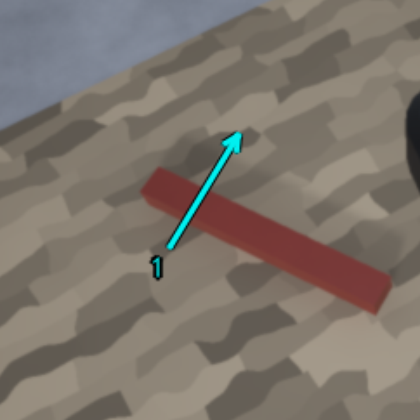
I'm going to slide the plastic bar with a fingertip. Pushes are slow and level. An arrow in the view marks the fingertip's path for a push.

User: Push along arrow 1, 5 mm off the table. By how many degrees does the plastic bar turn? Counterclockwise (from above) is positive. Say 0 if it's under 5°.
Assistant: -40
